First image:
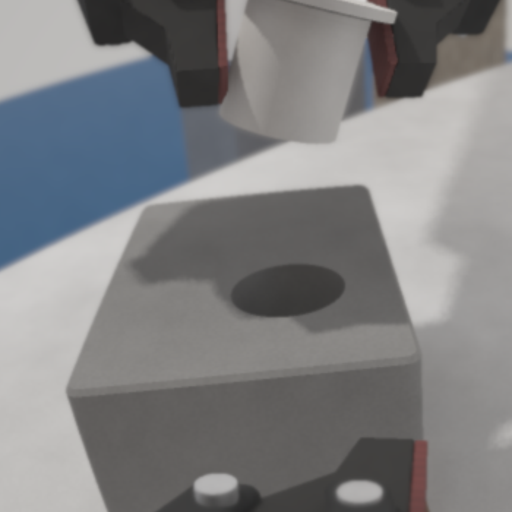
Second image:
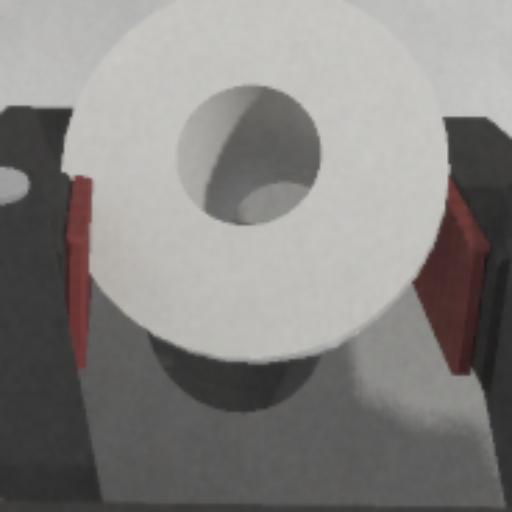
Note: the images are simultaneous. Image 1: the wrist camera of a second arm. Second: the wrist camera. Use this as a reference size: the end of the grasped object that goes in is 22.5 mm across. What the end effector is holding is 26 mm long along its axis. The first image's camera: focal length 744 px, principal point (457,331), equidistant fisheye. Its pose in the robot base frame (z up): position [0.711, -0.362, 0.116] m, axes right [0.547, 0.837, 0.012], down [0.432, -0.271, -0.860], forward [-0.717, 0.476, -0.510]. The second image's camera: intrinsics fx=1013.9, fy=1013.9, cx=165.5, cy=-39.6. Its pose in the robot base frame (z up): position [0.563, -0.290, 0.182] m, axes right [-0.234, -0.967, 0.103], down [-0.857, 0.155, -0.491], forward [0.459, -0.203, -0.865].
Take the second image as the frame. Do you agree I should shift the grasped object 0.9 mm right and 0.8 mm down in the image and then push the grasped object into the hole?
Not yet. Swing the grasped object's top 18 degrees right, pivoting on its leading end. Then make that move, and guide it straight in.

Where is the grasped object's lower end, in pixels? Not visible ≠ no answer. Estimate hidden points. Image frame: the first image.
(278,124)

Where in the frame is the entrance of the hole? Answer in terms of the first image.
(287,288)

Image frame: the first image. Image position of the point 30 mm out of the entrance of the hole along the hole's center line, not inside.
(274,146)

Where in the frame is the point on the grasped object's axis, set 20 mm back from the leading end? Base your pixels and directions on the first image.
(306,20)

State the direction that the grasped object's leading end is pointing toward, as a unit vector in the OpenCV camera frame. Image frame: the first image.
[-0.31, 0.86, 0.40]

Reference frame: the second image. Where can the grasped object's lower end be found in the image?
(284,238)

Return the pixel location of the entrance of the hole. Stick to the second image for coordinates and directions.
(236,312)

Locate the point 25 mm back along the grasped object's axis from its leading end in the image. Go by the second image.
(248,155)

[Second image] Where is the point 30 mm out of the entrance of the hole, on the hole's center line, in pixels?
(284,257)

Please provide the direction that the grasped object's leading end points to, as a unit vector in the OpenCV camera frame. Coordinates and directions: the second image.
[0.21, 0.49, 0.84]

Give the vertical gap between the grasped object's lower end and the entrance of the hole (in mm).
34.4 mm

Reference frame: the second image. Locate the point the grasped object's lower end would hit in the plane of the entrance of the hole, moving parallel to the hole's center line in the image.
(229,306)

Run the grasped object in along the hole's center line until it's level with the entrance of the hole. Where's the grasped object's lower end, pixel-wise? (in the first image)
(292,289)
